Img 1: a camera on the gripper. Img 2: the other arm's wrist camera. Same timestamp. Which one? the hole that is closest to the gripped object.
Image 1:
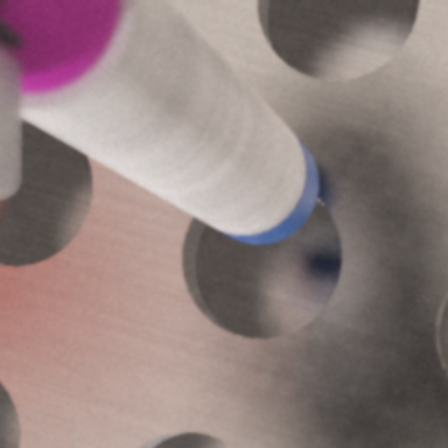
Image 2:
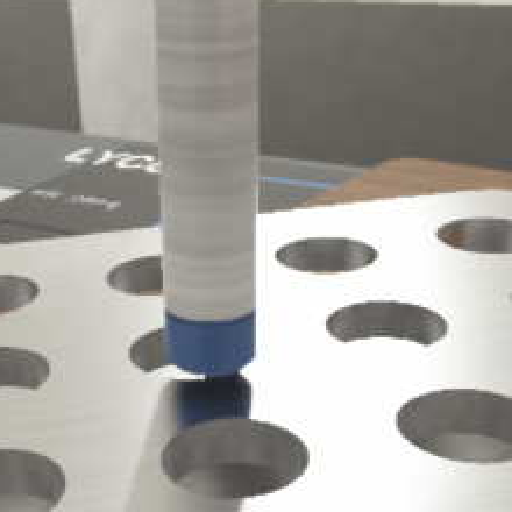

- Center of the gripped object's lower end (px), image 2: (211, 358)
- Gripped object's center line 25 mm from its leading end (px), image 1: (209, 144)
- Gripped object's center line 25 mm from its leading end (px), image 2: (208, 200)
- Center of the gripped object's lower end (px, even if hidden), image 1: (262, 187)
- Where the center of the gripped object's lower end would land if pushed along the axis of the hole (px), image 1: (265, 189)
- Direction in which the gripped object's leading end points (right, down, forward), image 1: [0.19, 0.00, 0.98]
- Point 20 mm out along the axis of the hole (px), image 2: (183, 231)
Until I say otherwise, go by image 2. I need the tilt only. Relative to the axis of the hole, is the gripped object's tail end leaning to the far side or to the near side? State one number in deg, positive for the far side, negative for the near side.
1
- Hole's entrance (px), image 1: (261, 257)
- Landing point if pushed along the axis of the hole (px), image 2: (211, 370)
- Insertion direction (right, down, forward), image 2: [0.07, 0.92, 0.39]
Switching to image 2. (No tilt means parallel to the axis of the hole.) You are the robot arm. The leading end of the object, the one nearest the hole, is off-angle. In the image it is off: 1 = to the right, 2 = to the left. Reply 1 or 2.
2
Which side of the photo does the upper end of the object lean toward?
The right.
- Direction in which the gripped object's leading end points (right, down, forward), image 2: [0.04, 0.93, 0.37]
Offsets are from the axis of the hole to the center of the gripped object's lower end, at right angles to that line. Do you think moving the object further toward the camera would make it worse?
Yes
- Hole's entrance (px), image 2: (190, 349)
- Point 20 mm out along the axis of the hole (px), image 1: (227, 235)
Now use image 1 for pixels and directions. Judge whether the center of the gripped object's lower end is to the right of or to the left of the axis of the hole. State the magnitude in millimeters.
0.5 mm right
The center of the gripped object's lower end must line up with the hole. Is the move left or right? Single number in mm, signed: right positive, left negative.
-0.5
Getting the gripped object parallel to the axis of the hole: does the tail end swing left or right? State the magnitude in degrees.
2° right
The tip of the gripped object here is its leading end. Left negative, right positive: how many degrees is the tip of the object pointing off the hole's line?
2°
